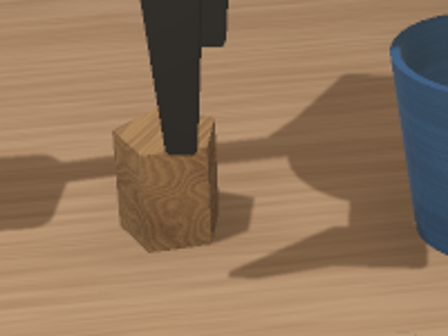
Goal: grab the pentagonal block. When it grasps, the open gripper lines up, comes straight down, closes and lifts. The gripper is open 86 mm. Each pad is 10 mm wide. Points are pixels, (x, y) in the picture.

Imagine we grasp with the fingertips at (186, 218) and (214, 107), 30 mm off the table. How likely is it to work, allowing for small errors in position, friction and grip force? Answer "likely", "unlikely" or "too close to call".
likely
